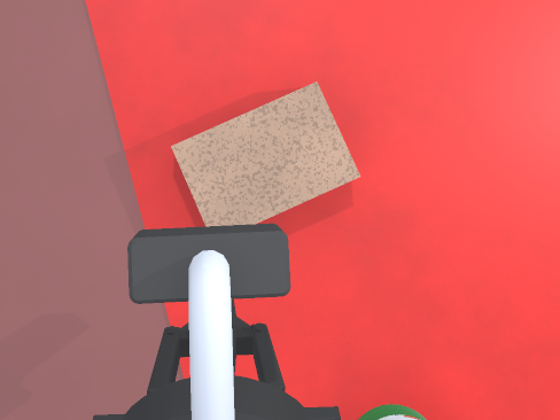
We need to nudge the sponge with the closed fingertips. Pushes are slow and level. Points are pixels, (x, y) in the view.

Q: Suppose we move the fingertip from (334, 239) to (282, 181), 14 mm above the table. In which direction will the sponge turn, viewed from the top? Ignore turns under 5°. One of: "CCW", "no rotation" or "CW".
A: no rotation
